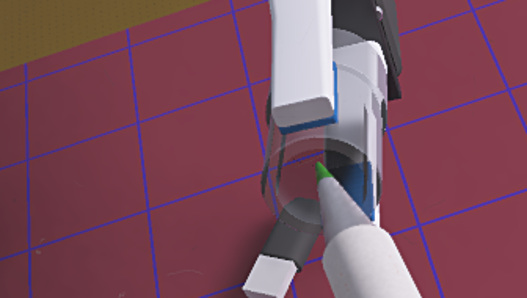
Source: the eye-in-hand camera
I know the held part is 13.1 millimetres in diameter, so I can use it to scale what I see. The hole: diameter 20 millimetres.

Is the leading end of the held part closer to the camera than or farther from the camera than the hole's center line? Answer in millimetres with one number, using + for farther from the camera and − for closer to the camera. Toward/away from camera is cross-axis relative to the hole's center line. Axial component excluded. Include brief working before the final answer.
Leading end at (318,165), hole at (321,187)
Gap along the axis ≈ 12.1 mm
Pushed straight in, it lands at (320,133)
Its miss has a component of 54.2 px closer to the camera
Scale that way ≈ 3.93 px/mm
Offset = 54.2 / 3.93 = 13.8 mm
So: -13.8

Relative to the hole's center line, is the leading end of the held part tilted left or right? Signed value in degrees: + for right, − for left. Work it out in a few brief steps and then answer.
Leading end at (318,165)
30 mm back along its center line: (357,252)
If it were straight, that would be at (310,257)
The difference has a component of 46.2 px right
At about 5.65 px/mm, that's 46.2 / 5.65 = 8.2 mm
Its rear end leans asin(8.2 / 30) = 16° that way, so its leading end points left
So: -16

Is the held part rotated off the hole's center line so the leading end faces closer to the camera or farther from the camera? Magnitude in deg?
2 deg farther
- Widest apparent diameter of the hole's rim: 92 px
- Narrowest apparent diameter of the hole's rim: 75 px
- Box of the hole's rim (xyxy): [275, 149, 366, 224]
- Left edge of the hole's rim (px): (275,184)
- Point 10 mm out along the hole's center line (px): (319,214)
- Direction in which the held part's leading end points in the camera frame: [-0.30, -0.57, 0.77]
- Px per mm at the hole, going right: 4.6
